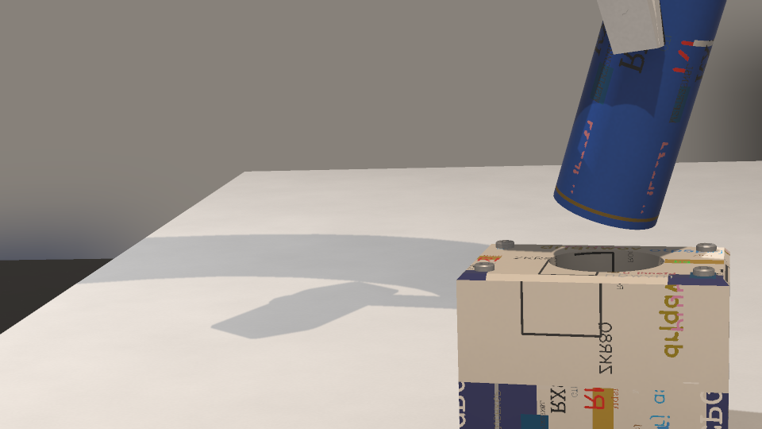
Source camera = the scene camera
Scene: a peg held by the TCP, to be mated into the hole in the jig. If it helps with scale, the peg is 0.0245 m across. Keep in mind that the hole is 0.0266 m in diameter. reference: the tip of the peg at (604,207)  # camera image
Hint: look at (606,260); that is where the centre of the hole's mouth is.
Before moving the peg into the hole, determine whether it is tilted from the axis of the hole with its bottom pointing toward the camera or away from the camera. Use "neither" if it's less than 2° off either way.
away
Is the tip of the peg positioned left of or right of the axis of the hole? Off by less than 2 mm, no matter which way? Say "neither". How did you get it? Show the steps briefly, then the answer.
Bottom at (604,207), hole at (606,260)
Gap along the axis ≈ 12.6 mm
Pushed straight in, it lands at (605,261)
Its miss has a component of 1.2 px left
Scale that way ≈ 4.35 px/mm
Offset = 1.2 / 4.35 = 0.3 mm
Answer: neither
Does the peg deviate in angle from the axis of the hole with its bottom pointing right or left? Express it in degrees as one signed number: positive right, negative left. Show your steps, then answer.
Bottom at (604,207)
30 mm back along its center line: (641,84)
If it were straight, that would be at (604,77)
The difference has a component of 37.3 px right
At about 4.5 px/mm, that's 37.3 / 4.5 = 8.3 mm
Its back end leans asin(8.3 / 30) = 16° that way, so its bottom points left
Answer: -16
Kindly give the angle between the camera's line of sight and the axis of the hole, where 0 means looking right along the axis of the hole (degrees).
79°
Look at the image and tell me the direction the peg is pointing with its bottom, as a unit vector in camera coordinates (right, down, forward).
[-0.22, 0.91, 0.34]
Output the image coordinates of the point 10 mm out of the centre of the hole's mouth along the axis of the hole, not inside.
(606,218)
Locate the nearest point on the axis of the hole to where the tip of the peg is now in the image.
(605,207)
